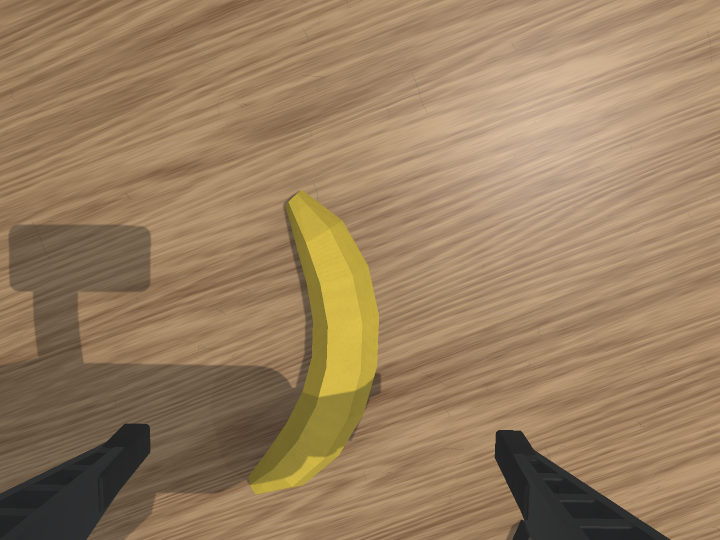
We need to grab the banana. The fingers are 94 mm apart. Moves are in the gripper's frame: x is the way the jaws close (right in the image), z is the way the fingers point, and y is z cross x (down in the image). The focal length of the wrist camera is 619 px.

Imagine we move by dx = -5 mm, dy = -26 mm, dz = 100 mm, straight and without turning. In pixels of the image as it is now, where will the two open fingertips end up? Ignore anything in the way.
(217, 287) and (437, 291)

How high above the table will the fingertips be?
6 mm

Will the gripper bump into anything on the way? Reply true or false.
false
